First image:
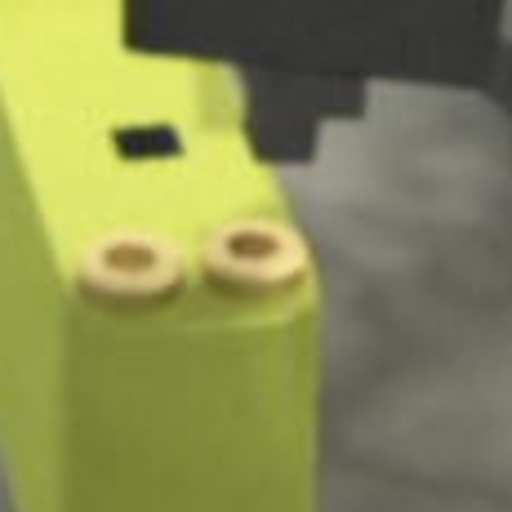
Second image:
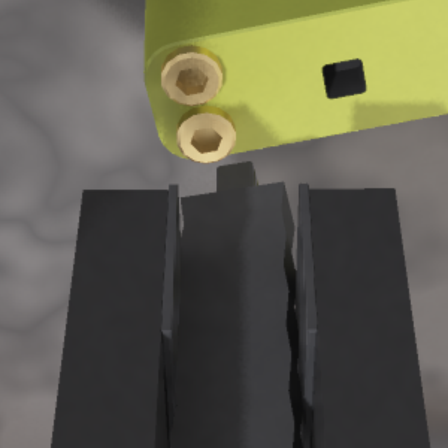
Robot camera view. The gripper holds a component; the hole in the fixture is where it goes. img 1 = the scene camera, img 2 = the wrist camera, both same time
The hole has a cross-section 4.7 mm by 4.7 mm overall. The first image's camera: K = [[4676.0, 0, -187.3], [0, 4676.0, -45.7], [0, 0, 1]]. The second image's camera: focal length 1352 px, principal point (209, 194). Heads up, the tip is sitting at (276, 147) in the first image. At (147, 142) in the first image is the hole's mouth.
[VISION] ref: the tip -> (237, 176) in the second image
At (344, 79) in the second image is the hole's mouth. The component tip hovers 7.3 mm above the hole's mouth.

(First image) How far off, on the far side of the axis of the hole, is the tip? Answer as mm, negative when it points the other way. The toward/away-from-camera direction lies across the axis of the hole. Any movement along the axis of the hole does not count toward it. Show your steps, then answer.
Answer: The first image: tip at (276, 147), hole at (147, 142)
The second image: tip at (237, 176), hole at (344, 79)
Let g be the gap along the axis, d the offset away from the first image's camera, and s the offset to the right in the first image
s ≈ 8.4 mm
In the first image it looks -0.2 mm out along the axis: 0.85 g + 0.53 d - 0.01 s = -0.2
In the second image it looks -13.8 mm across the axis (right is positive): 0.96 d - 0.26 s = -13.8
Solving: g = 7.4 mm, d = -12.1 mm
=> -12.1

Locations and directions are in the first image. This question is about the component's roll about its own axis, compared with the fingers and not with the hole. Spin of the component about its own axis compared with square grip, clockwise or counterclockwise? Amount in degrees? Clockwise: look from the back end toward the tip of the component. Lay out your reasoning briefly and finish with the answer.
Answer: Across its tip, its midline runs from (245, 148) to (307, 147)
Square in the fingers, that would run from (244, 144) to (308, 151)
So it's rolled about 11° counterclockwise
=> 11 deg counterclockwise

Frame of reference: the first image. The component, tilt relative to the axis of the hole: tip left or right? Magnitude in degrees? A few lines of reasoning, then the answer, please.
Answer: Tip at (276, 147)
10 mm back along its center line: (299, 16)
If it were straight, that would be at (280, 11)
The difference has a component of 19.2 px right
At about 16.09 px/mm, that's 19.2 / 16.09 = 1.2 mm
Its back end leans asin(1.2 / 10) = 7° that way, so its tip points left
=> 7 deg left

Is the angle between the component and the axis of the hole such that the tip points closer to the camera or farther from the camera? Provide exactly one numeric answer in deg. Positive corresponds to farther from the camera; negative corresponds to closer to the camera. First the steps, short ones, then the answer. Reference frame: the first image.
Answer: Tip at (276, 147)
10 mm back along its center line: (299, 16)
If it were straight, that would be at (280, 11)
The difference has a component of 3.0 px closer to the camera
At about 8.03 px/mm, that's 3.0 / 8.03 = 0.4 mm
Its back end leans asin(0.4 / 10) = 2° that way, so its tip points farther from the camera
=> 2
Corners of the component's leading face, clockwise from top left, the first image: (238, 130), (300, 129), (315, 165), (253, 166)
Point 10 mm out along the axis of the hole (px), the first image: (148, 12)
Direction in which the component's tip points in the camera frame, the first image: [-0.09, 0.84, 0.53]
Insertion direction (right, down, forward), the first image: [0.02, 0.87, 0.49]
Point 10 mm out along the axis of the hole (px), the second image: (354, 126)
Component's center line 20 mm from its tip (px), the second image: (238, 306)
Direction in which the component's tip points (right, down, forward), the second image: [0.01, -0.66, 0.75]
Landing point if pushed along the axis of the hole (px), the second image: (235, 141)
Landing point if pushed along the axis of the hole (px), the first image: (274, 243)

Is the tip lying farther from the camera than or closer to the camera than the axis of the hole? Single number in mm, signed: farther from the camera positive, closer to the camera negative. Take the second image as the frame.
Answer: 6.1

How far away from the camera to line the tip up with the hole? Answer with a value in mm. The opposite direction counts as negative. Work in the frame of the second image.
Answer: -6.1
